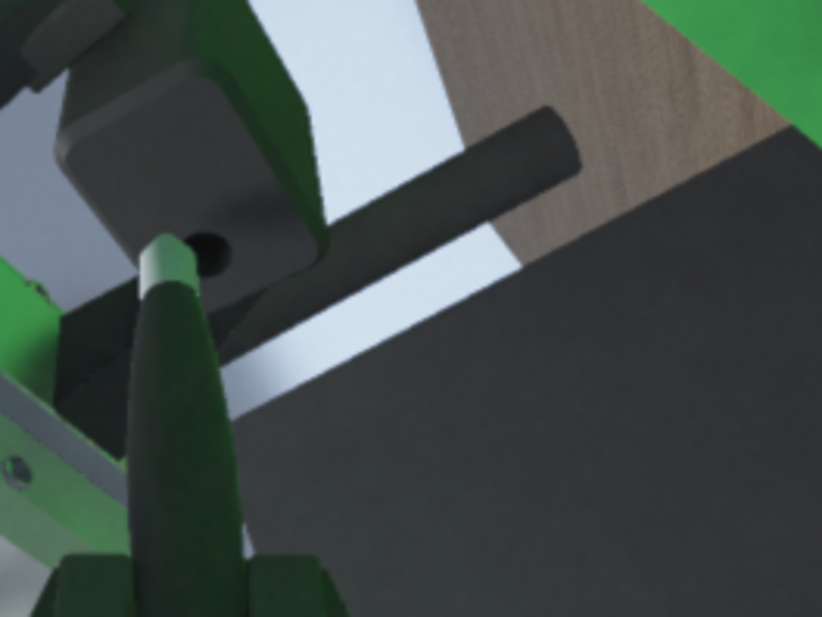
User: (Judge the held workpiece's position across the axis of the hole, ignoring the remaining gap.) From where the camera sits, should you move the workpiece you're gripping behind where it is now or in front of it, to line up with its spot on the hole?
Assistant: Behind

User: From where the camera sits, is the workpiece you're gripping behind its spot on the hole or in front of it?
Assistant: In front

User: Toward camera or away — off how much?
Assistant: 3.8 mm toward the camera.

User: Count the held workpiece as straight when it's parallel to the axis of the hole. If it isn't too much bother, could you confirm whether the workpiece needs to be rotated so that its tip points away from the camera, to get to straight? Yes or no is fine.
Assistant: Yes

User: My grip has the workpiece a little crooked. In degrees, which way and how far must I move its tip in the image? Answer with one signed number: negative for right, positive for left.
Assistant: -4°

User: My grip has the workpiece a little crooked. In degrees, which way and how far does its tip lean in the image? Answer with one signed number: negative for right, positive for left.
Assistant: 4°

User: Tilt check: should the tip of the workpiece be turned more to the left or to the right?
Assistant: right

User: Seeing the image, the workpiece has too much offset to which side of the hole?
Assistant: The left

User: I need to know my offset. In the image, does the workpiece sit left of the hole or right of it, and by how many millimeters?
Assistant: Left of it, 4.5 mm
